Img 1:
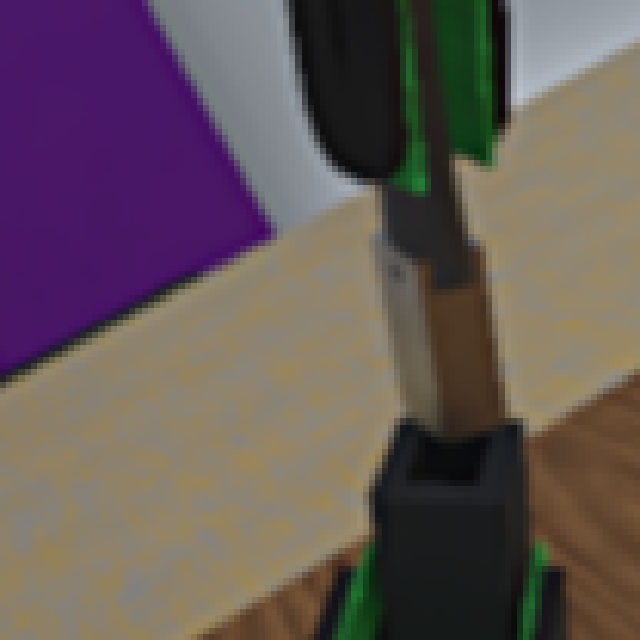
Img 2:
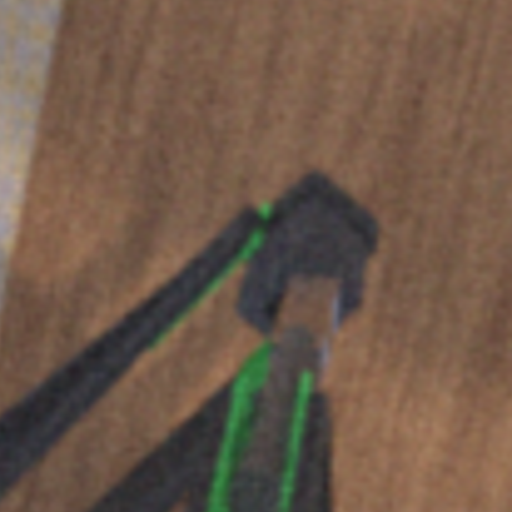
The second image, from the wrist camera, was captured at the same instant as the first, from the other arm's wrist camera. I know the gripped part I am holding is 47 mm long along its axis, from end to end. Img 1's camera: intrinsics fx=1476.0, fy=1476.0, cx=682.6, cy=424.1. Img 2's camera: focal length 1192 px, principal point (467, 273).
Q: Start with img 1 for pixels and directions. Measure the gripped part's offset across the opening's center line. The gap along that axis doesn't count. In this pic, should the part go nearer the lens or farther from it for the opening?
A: Nearer
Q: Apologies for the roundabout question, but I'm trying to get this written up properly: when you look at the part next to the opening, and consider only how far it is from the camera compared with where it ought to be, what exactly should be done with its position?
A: Move it closer to the camera
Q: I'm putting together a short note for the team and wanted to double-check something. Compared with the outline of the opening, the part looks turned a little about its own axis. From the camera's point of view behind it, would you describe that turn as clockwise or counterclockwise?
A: Counterclockwise
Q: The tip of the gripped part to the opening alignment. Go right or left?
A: left
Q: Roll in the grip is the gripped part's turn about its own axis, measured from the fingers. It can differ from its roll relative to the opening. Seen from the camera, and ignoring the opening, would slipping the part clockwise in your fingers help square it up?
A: No
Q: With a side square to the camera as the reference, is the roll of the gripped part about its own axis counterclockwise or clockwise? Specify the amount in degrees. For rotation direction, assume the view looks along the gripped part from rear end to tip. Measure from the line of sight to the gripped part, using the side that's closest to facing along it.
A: Can't tell exactly from this view: somewhere between 10° counterclockwise and 39° counterclockwise. I'd look again from closer, or from another side.
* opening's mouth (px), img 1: (449, 457)
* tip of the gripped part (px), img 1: (455, 416)
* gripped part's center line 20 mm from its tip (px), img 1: (424, 231)
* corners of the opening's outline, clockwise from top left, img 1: (422, 431), (493, 432), (477, 485), (402, 483)
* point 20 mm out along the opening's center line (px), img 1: (431, 272)
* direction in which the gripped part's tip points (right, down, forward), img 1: [0.06, 0.85, 0.52]
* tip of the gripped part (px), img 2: (313, 302)
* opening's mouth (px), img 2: (298, 306)
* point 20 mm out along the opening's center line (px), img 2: (283, 386)
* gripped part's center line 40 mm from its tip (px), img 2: (266, 472)
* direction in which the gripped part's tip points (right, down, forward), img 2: [0.03, -0.48, 0.88]
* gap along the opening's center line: 2.5 mm
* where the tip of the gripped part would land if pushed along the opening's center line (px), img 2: (315, 293)
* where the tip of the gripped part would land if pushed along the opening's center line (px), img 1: (457, 438)
